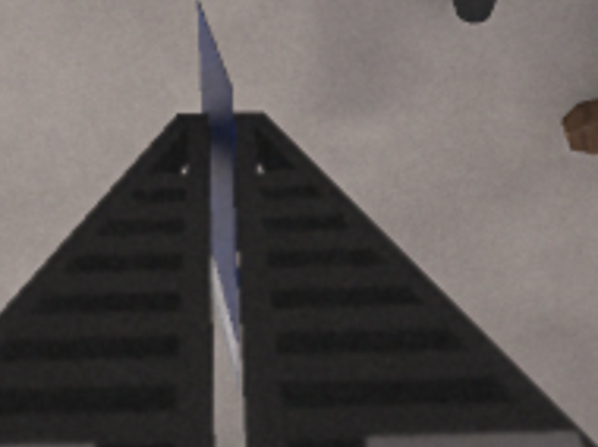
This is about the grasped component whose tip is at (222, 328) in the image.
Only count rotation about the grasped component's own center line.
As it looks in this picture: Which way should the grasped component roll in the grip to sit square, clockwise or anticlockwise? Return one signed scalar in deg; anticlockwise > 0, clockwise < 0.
-11

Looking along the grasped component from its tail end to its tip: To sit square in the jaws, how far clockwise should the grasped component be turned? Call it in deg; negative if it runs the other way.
11

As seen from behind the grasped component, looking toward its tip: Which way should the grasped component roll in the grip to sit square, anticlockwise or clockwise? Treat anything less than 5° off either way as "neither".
Clockwise

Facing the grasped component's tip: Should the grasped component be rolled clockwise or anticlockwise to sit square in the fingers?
Anticlockwise
